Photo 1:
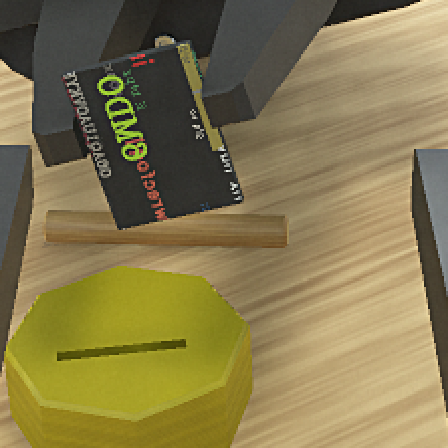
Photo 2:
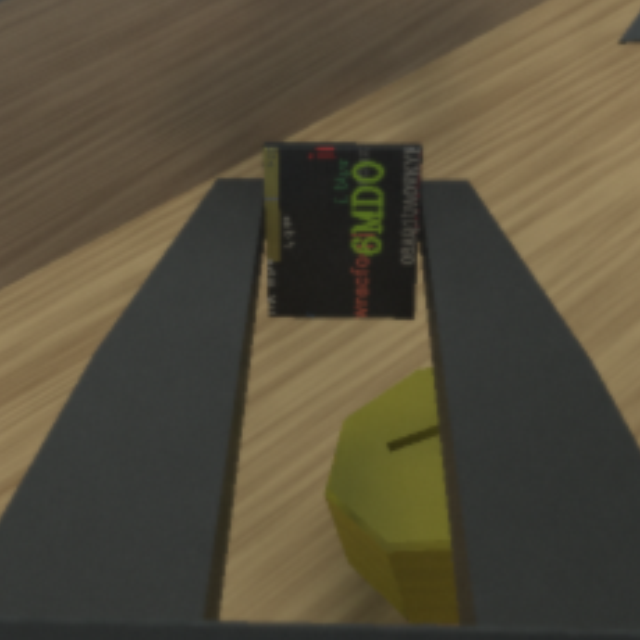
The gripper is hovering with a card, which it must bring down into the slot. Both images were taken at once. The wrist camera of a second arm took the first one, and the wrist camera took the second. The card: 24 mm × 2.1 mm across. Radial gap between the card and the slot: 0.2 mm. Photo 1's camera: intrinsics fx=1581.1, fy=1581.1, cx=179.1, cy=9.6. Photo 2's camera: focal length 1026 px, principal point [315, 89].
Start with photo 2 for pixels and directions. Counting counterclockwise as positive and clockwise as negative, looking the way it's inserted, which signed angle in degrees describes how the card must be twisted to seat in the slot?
13°

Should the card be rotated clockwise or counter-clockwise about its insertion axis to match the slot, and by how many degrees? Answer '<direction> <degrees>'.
counter-clockwise 13

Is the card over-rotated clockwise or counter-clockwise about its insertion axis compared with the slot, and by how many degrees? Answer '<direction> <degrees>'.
clockwise 13

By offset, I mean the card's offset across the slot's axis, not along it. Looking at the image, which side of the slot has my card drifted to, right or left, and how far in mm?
Left, 12.9 mm

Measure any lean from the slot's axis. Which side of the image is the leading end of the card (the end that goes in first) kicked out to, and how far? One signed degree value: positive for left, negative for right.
15°

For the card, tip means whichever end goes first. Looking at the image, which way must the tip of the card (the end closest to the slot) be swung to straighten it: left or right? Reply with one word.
right

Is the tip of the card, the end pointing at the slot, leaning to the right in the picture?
No

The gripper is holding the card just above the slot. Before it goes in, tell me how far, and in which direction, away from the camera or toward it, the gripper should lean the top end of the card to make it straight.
7 degrees, away from the camera

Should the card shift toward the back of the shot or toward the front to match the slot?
Toward the back

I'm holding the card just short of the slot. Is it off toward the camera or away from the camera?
It's off toward the camera.

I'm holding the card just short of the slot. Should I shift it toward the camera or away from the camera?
I should shift it away from the camera.
